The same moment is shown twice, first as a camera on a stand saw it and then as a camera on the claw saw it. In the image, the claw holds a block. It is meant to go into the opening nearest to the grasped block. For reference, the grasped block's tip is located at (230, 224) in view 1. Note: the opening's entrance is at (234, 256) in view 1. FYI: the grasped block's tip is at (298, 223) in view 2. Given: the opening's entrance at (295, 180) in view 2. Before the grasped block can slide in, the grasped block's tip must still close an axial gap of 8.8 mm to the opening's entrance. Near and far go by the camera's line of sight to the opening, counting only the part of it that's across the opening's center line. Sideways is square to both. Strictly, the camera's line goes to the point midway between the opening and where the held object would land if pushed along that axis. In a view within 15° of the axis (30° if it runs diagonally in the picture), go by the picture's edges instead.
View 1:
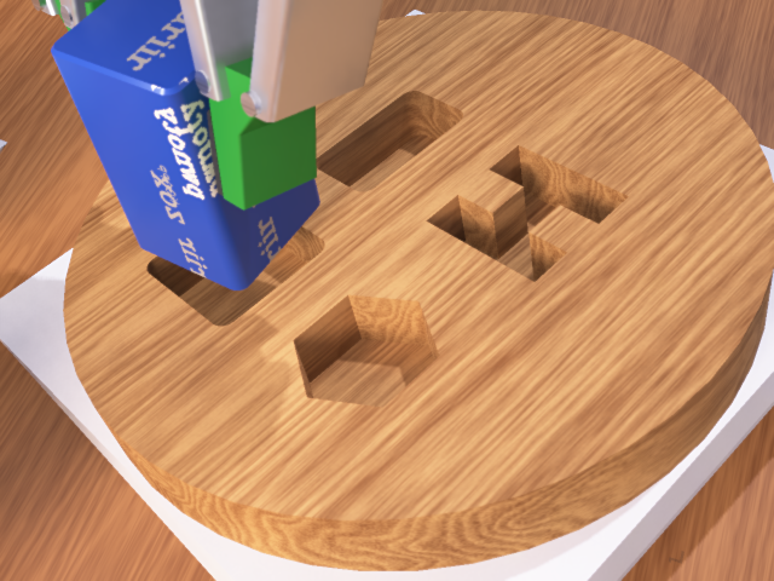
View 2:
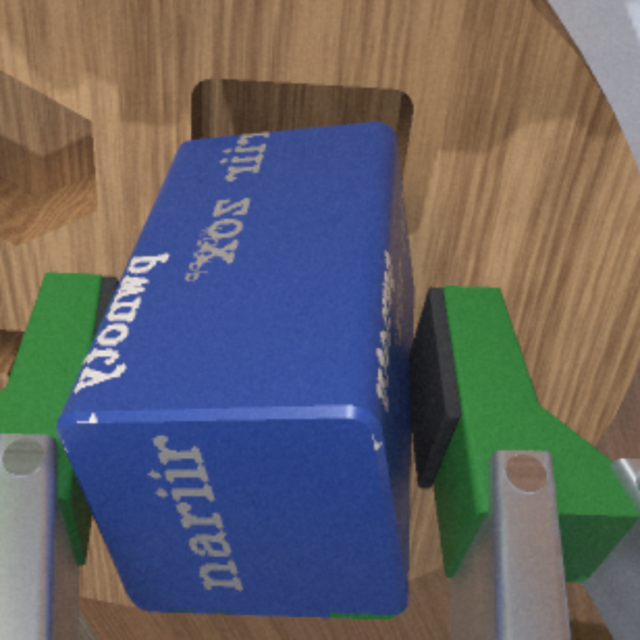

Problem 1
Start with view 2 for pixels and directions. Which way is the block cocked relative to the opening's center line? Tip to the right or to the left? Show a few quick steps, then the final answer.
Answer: Tip at (298, 223)
50 mm back along its center line: (252, 452)
If it were straight, that would be at (291, 456)
The difference has a component of 38.4 px to the left
At about 8.27 px/mm, that's 38.4 / 8.27 = 4.6 mm
Its rear end leans asin(4.6 / 50) = 5° that way, so its tip points to the right
Answer: right
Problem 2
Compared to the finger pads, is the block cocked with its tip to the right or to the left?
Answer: right
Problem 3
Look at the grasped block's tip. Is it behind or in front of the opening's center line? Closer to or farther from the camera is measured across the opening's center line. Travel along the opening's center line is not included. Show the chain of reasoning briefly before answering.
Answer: View 2: tip at (298, 223), opening at (295, 180)
View 1: tip at (230, 224), opening at (234, 256)
Let g be the gap along the axis, d the offset away from view 2's camera, and s the offset to the right in view 2
s ≈ 0.8 mm
In view 2 it looks 6.9 mm out along the axis: 0.52 g + 0.85 d = 6.9
In view 1 it looks 7.9 mm out along the axis: 0.75 g + 0.27 d + 0.6 s = 7.9
Solving: g = 8.9 mm, d = 2.6 mm
Answer: behind
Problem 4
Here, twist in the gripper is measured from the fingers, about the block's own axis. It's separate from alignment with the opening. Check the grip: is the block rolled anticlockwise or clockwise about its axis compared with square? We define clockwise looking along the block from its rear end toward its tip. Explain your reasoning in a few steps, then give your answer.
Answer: Across its tip, its midline runs from (202, 230) to (401, 215)
Square in the fingers, that would run from (199, 211) to (400, 235)
So it's rolled about 13° anticlockwise
Answer: anticlockwise
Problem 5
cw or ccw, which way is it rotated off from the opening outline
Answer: ccw
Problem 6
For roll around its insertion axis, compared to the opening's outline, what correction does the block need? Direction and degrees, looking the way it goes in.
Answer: Clockwise 13°
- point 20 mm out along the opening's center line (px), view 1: (211, 198)
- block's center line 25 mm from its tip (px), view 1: (205, 151)
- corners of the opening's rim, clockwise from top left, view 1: (141, 267), (246, 190), (330, 244), (221, 331)
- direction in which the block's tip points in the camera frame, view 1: [0.11, 0.63, 0.77]
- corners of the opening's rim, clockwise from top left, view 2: (190, 76), (416, 90), (388, 271), (191, 258)
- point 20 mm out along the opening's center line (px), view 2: (292, 249)
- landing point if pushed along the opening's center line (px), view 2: (299, 194)
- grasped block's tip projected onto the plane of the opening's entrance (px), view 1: (240, 248)
